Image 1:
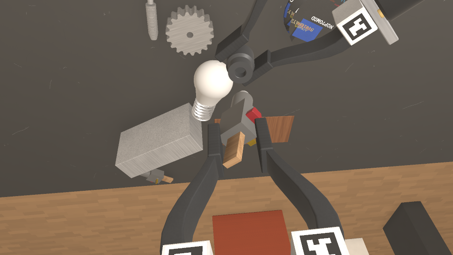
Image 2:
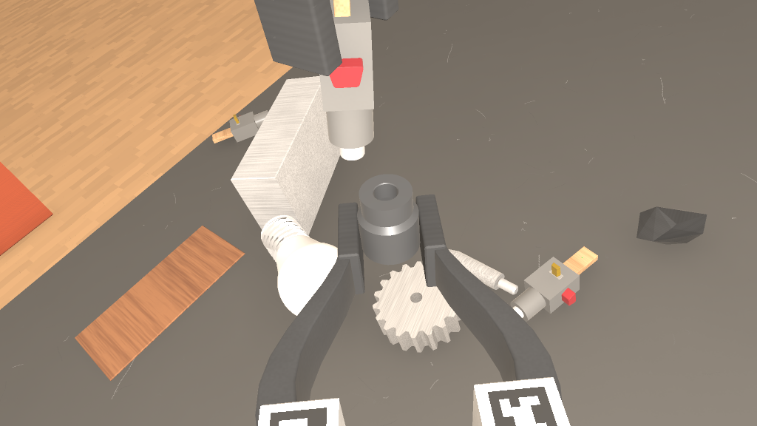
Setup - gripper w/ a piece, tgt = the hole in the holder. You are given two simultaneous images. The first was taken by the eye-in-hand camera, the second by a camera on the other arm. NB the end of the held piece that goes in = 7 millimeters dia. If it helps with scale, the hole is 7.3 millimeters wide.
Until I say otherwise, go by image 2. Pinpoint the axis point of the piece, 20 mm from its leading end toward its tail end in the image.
(348, 88)
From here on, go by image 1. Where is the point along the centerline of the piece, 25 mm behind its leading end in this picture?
(239, 119)
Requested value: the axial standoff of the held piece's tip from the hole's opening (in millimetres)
12
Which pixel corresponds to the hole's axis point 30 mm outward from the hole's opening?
(240, 99)
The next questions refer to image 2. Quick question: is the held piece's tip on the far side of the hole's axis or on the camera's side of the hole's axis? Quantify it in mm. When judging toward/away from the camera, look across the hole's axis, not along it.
5 mm to the far side
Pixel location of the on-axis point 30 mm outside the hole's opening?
(376, 104)
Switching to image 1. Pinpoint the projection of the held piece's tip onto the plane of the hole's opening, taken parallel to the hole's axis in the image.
(243, 85)
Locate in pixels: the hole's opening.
(240, 72)
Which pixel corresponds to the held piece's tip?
(243, 94)
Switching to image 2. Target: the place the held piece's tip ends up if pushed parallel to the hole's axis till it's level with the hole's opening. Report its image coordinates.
(357, 184)
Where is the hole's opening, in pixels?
(385, 191)
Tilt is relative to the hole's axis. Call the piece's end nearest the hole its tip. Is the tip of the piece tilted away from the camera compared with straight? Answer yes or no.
no
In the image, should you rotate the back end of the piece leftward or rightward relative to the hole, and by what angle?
Leftward, 4°
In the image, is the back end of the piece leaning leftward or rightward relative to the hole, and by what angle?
Rightward, 4°
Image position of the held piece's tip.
(352, 153)
